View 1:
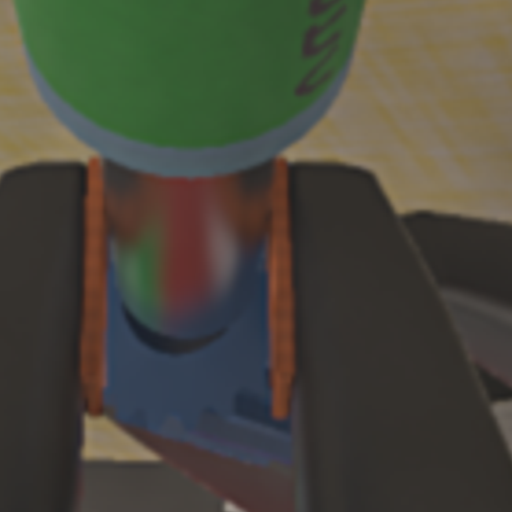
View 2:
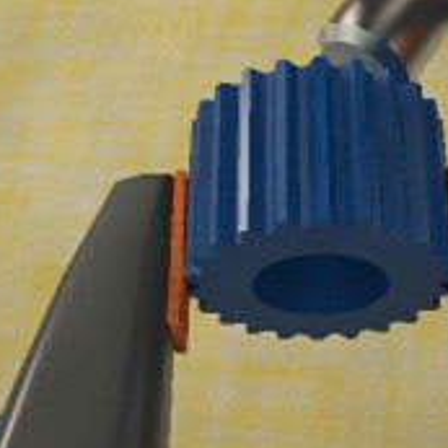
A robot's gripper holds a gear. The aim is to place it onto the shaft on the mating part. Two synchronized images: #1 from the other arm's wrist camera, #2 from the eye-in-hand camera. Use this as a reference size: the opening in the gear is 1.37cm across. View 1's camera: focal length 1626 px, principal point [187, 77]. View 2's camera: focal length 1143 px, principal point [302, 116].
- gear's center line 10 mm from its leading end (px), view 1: [244, 304]
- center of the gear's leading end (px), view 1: [184, 277]
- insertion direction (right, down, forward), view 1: [0.00, -0.40, -0.92]
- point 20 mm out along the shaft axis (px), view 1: [186, 333]
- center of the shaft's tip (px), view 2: [356, 71]

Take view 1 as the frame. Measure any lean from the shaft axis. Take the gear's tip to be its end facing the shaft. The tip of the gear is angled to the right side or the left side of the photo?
It is angled to the left side.

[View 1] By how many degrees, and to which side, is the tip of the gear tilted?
33° to the left
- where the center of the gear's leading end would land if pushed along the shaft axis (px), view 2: [354, 80]

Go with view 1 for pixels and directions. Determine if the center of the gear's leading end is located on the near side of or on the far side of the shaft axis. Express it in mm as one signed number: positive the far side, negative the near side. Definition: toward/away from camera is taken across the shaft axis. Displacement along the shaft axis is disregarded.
1.9

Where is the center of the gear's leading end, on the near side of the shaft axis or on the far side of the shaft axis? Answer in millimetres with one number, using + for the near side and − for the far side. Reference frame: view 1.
-1.9
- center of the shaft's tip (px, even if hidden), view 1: [187, 272]
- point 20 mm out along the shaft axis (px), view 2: [255, 207]
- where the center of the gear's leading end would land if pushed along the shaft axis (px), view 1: [184, 250]
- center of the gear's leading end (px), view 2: [316, 132]
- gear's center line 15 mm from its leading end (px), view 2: [319, 256]
